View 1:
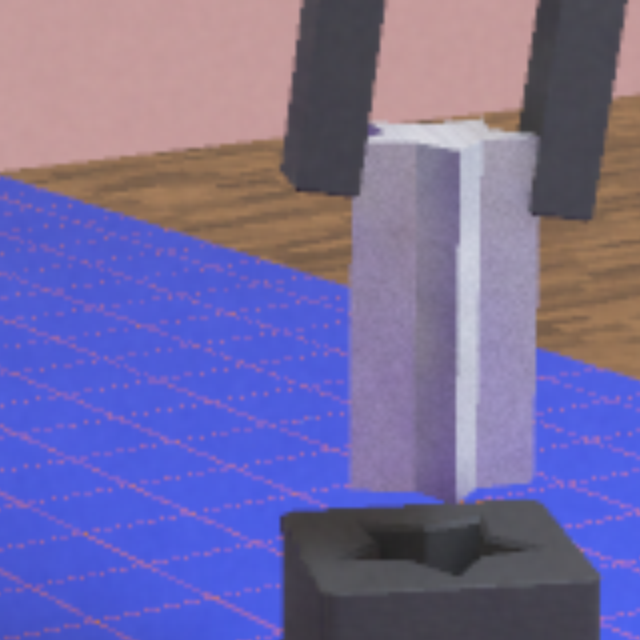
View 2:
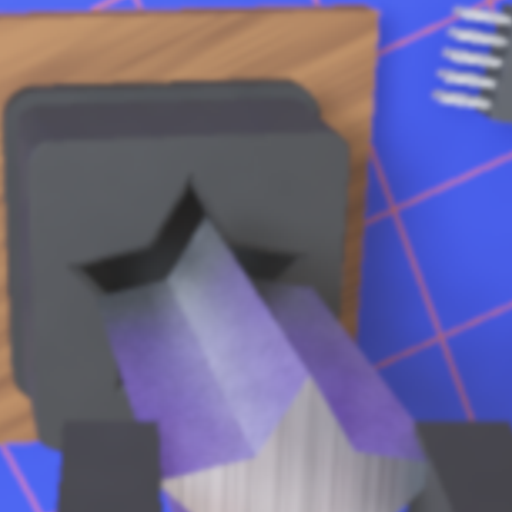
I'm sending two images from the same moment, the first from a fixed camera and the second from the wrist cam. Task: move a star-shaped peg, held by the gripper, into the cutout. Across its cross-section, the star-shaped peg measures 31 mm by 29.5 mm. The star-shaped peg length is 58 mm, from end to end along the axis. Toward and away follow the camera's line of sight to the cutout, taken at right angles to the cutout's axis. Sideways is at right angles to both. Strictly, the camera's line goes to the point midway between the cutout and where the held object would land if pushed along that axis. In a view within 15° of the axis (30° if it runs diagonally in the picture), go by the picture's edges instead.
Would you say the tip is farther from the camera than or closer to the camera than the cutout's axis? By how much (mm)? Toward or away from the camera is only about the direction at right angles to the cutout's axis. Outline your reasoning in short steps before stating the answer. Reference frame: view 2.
View 2: tip at (203, 326), cutout at (189, 298)
View 1: tip at (436, 478), cutout at (435, 543)
Let g be the gap along the axis, d the offset away from view 2's camera, and s the offset to the right in view 2
s ≈ -0.2 mm
In view 2 it looks 4.5 mm out along the axis: 0.38 g + 0.93 d = 4.5
In view 1 it looks 10.9 mm out along the axis: 0.96 g + 0.23 d - 0.18 s = 10.9
Solving: g = 11.3 mm, d = 0.2 mm
Answer: 0.2 mm farther

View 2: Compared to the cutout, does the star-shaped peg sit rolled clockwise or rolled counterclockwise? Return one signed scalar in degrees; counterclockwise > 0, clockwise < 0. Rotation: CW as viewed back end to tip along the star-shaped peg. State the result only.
0

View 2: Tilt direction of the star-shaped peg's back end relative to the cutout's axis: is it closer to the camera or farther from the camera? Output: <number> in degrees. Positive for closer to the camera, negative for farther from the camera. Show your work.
If it were straight, the star-shaped peg would be seen about 23° from end-on
It's seen about 23° from end-on
Its back end leans 23 - 23 = 0°
Answer: 0
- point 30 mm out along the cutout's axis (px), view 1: (437, 370)
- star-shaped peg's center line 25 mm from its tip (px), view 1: (437, 332)
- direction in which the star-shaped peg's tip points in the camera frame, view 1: [0.01, 0.94, 0.34]
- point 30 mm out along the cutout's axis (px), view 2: (230, 373)
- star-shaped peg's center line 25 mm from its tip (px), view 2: (239, 394)
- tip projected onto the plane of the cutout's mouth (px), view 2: (189, 300)
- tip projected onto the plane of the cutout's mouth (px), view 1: (435, 543)

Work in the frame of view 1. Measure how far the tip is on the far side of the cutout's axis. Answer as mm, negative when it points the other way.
0.3
